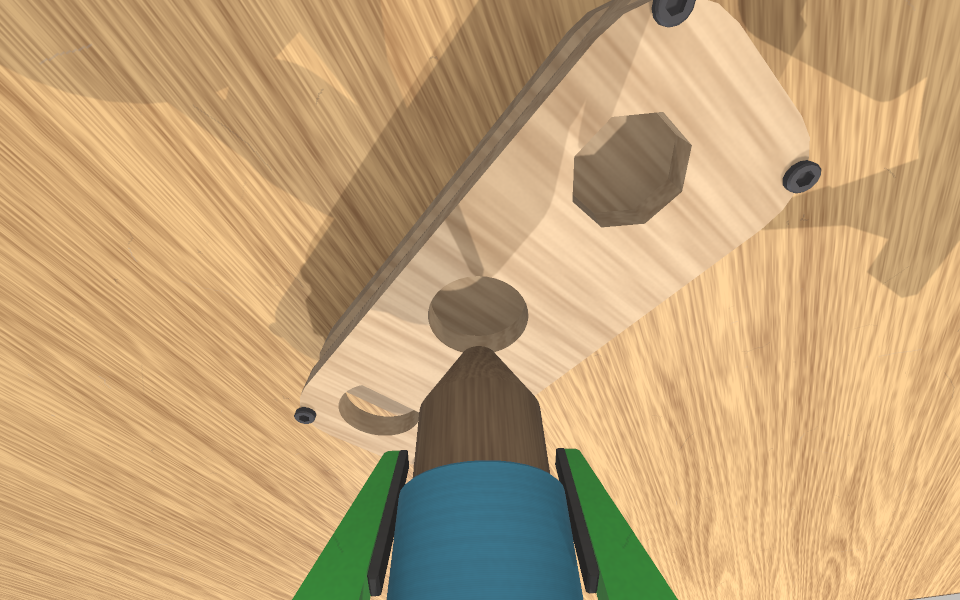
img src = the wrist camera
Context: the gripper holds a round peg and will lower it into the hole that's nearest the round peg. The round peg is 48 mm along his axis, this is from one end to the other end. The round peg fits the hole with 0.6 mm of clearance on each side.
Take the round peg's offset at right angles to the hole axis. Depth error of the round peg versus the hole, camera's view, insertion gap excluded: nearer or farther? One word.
farther
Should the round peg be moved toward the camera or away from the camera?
toward the camera
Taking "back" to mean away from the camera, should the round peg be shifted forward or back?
forward
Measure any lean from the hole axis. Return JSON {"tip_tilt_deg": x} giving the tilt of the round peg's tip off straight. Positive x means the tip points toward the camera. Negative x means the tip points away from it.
{"tip_tilt_deg": 7}
